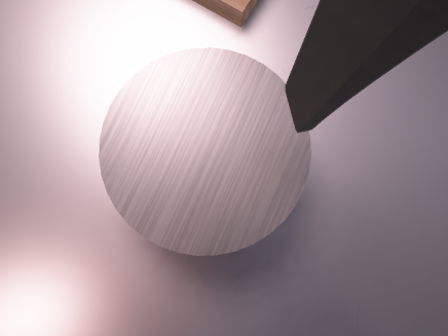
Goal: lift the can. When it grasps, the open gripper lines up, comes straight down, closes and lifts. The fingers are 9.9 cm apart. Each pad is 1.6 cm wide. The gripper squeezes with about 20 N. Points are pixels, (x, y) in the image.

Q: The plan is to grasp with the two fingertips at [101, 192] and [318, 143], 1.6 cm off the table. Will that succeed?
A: Yes.
